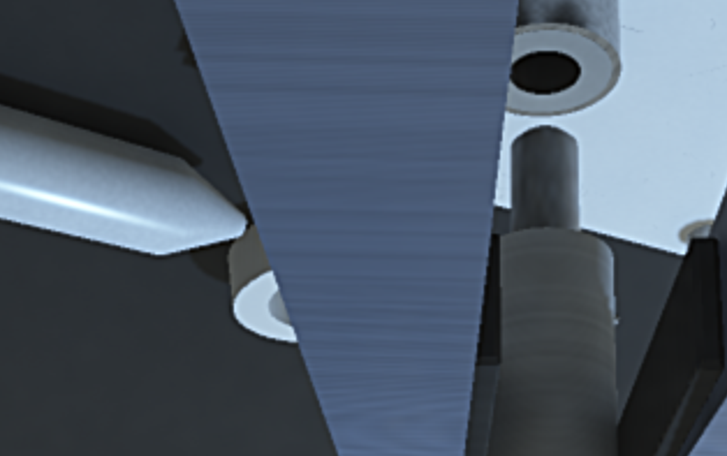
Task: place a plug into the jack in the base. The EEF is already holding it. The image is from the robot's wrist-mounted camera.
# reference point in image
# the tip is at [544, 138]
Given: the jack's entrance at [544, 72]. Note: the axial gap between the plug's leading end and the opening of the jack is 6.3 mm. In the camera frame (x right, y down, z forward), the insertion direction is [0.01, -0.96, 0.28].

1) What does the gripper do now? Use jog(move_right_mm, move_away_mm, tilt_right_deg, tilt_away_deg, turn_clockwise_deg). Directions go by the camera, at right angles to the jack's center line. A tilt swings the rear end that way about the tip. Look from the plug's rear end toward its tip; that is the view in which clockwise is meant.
jog(0.1, 0.1, 0, 0, 0)
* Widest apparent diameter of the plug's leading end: 47 px
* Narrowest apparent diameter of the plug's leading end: 27 px
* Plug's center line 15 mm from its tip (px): [545, 307]
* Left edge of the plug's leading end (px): [520, 139]
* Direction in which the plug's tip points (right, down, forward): [0.01, -0.96, 0.28]
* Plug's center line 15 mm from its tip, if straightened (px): [545, 307]
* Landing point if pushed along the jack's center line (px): [543, 72]
